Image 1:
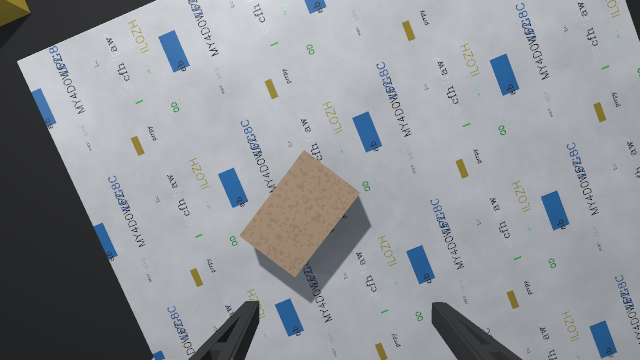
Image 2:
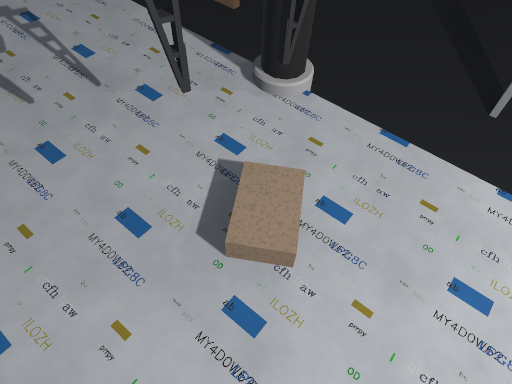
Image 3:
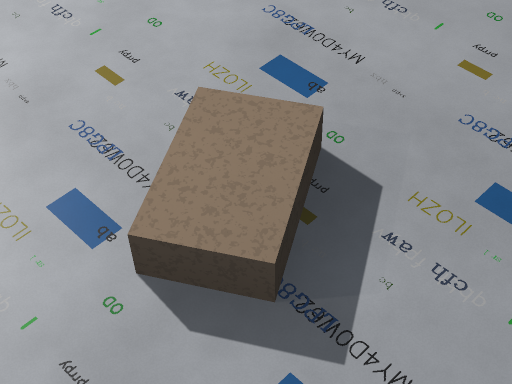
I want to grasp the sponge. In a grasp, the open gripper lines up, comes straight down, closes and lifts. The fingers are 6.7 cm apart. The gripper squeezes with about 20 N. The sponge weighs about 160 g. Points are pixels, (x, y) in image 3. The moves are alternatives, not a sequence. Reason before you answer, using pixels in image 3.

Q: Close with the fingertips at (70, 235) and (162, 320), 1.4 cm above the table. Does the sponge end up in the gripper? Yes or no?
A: Way in: clear.
Between the pads: nothing. They close 0.9 cm to the side of it.
Answer: No

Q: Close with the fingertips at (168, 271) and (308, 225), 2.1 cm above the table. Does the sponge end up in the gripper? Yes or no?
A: Way in: clear.
The fingers overlap it by 0.8 cm from their tips.
They meet a corner or a slope.
That's too steep for friction to hold.
Answer: No
